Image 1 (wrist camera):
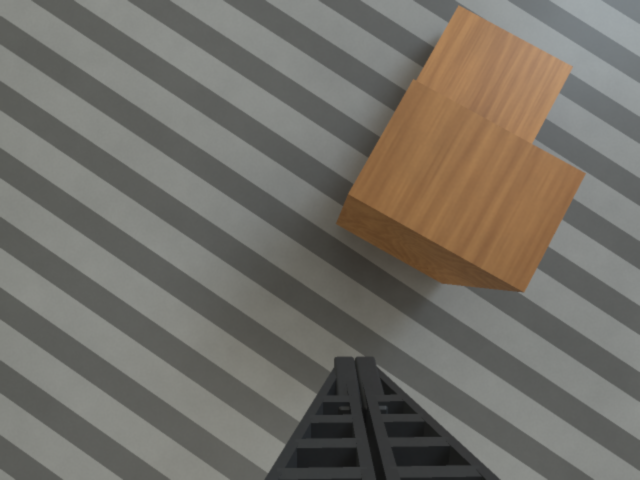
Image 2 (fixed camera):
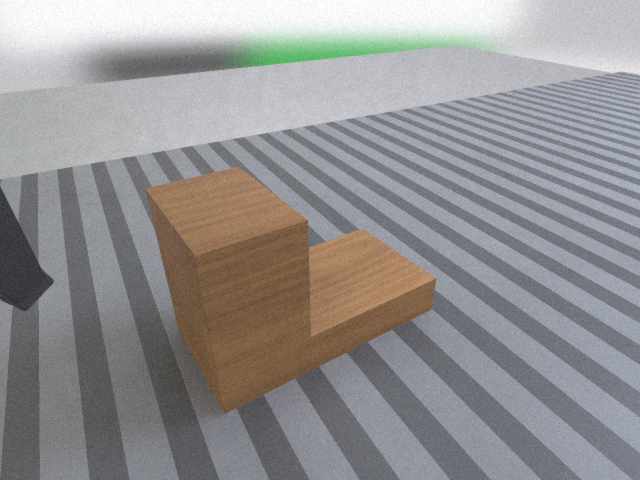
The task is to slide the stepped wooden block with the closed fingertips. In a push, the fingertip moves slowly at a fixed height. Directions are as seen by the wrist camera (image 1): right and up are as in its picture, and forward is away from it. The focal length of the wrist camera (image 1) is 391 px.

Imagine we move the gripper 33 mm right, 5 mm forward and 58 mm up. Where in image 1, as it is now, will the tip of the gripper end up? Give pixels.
(466, 164)

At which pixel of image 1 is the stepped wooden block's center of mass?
(445, 171)

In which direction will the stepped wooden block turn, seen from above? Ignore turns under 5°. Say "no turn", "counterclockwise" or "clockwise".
no turn

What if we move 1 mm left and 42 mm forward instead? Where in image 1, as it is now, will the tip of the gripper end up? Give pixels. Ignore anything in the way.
(342, 335)

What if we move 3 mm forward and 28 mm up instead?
(353, 270)
